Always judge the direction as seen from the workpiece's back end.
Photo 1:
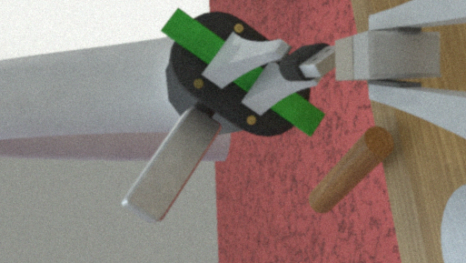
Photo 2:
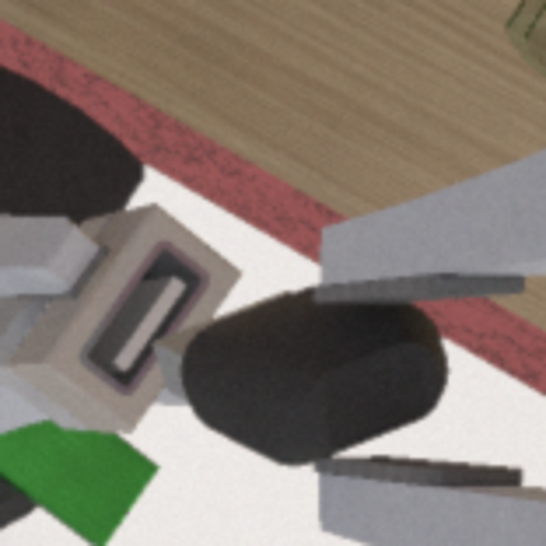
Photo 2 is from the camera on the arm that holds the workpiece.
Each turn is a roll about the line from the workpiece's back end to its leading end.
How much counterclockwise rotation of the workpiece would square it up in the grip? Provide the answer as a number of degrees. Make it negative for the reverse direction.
-21
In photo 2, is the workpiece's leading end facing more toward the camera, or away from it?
Away
